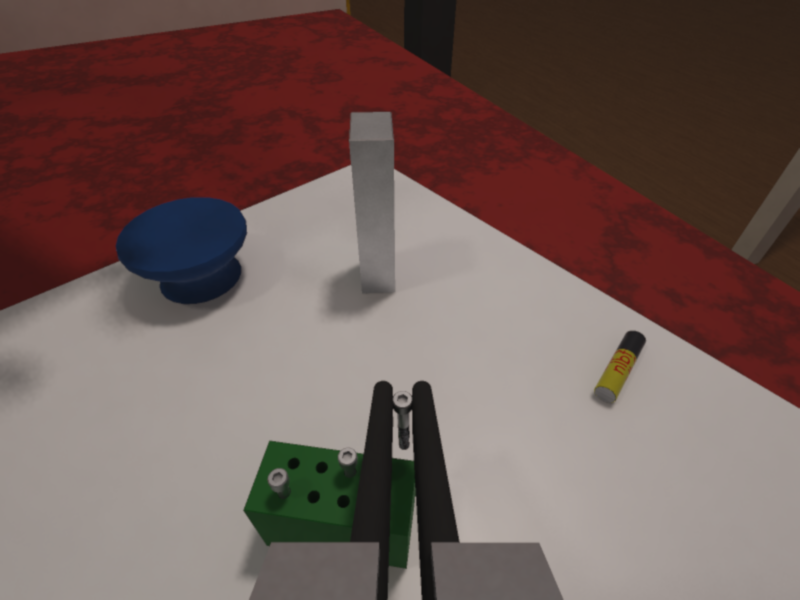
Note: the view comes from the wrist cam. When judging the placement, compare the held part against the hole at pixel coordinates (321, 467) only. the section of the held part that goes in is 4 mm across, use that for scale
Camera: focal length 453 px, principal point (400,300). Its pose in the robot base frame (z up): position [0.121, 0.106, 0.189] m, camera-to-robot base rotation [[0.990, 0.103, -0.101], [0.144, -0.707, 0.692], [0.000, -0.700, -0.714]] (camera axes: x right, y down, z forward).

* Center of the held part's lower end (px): (404,445)
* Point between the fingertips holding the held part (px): (402,405)
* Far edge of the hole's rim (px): (321,461)
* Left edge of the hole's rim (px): (315,468)
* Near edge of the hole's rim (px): (322,473)
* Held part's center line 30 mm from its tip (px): (402,399)
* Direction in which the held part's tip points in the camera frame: [0.02, 0.69, 0.73]
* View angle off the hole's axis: 26°
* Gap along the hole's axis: 3.8 mm
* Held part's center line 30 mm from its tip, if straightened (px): (405,398)
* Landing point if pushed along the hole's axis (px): (404,450)
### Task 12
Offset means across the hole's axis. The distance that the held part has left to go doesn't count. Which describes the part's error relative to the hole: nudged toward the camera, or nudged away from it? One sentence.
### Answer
It's nudged away from the camera.
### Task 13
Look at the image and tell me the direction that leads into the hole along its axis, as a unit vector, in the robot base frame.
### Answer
[0.00, 0.00, -1.00]
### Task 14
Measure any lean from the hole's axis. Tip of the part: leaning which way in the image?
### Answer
Right
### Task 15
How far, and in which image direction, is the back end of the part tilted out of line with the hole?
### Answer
2° to the left
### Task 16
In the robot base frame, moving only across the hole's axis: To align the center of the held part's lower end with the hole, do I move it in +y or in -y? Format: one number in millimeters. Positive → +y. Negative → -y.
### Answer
-10.4
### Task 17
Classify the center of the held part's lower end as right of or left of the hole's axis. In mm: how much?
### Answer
Right, 29.1 mm
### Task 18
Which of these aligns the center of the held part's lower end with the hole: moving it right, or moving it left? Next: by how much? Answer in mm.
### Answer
Left, 29.1 mm
